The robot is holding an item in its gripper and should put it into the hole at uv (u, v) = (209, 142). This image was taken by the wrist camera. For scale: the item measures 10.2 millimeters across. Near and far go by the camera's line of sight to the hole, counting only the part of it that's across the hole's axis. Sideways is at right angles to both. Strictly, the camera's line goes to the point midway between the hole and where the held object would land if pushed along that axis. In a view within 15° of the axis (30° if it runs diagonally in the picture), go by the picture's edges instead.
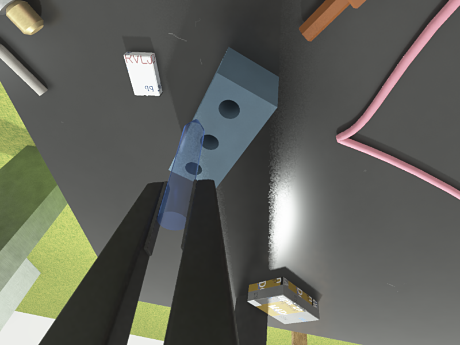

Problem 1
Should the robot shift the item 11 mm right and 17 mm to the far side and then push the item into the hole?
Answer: No. Tilt the item's rear end 6° left and 4° to the far side, pivoting on its leading end. Then make that move, and push it straight in.
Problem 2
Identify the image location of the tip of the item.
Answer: (196, 121)
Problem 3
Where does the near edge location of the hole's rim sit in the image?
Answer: (212, 135)
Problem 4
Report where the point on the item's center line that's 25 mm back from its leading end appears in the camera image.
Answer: (189, 151)
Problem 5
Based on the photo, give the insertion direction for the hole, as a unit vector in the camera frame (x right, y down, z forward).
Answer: [0.15, -0.68, 0.71]
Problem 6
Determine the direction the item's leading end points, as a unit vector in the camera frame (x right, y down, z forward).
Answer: [0.03, -0.67, 0.74]
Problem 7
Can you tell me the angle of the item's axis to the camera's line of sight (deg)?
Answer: 33
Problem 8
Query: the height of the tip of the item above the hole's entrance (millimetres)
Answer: 9
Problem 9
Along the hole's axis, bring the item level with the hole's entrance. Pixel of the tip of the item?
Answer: (200, 112)
